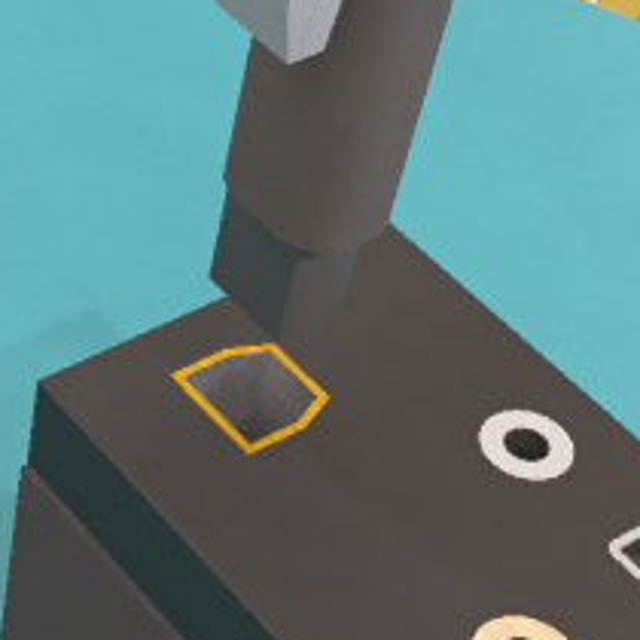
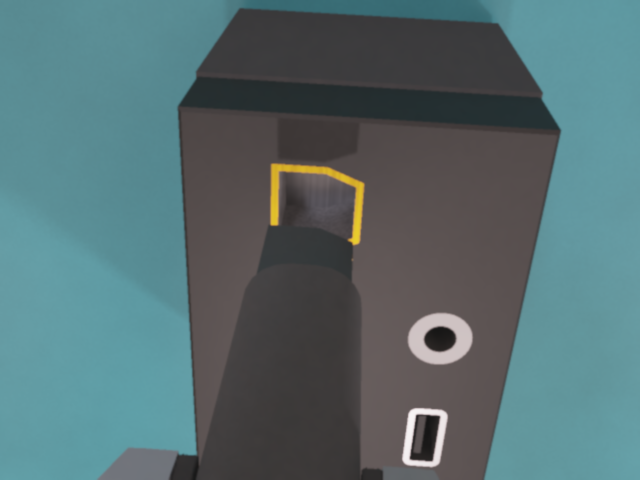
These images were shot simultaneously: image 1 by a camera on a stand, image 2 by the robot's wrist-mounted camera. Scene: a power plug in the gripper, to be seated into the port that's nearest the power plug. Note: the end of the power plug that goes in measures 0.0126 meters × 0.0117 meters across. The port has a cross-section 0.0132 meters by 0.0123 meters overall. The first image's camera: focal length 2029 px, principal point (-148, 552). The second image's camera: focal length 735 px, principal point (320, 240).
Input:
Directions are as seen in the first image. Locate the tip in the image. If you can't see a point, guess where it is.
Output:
(280, 293)

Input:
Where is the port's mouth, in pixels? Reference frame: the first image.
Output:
(255, 392)

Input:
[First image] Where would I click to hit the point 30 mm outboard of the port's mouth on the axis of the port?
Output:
(301, 204)

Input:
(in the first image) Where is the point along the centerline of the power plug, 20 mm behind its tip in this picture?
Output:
(314, 158)

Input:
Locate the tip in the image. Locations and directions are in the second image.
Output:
(309, 265)

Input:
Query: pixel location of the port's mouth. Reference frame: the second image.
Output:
(316, 210)

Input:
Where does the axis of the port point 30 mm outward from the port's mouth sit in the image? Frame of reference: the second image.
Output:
(301, 321)

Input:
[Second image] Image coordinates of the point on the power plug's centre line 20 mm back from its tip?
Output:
(298, 355)

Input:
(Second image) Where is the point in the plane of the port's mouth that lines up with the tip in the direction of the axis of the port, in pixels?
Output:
(316, 211)

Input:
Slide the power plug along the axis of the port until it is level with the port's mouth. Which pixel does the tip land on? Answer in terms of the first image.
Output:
(256, 392)

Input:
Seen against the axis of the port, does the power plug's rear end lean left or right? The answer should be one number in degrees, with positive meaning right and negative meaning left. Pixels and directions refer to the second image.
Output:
0
